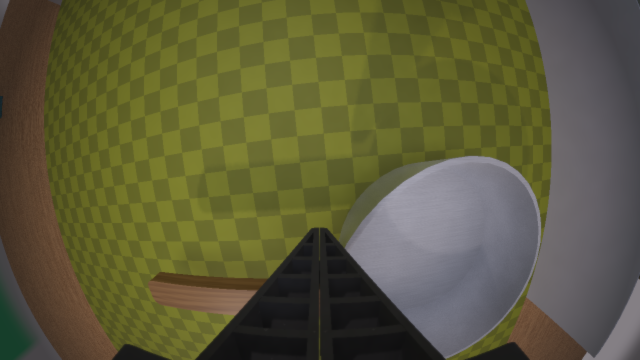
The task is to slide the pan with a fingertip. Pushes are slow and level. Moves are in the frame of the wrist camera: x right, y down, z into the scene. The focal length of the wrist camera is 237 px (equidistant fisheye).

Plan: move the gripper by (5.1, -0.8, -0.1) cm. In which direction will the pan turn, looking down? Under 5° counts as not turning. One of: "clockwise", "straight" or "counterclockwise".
clockwise

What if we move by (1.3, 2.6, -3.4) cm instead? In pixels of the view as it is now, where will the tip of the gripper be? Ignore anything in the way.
(348, 312)

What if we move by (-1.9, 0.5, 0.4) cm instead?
(287, 248)

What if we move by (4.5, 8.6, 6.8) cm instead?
(367, 307)

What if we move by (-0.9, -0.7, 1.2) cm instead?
(304, 226)

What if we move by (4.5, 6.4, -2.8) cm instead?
(398, 355)

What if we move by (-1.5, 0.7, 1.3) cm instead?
(295, 246)

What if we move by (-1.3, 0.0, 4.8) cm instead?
(302, 226)
